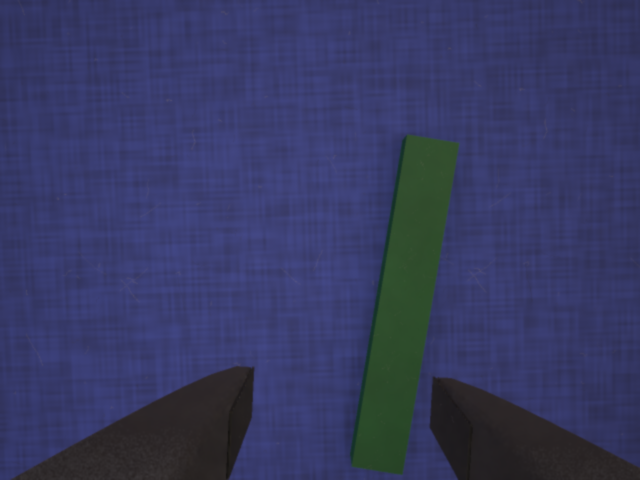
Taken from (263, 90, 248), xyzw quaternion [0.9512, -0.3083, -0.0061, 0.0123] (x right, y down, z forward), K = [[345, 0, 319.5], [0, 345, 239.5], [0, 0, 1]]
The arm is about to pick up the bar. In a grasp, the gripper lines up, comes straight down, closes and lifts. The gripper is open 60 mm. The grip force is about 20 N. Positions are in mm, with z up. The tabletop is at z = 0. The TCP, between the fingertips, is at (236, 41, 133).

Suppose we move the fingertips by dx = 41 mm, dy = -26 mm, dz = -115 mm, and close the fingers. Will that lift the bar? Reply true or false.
false
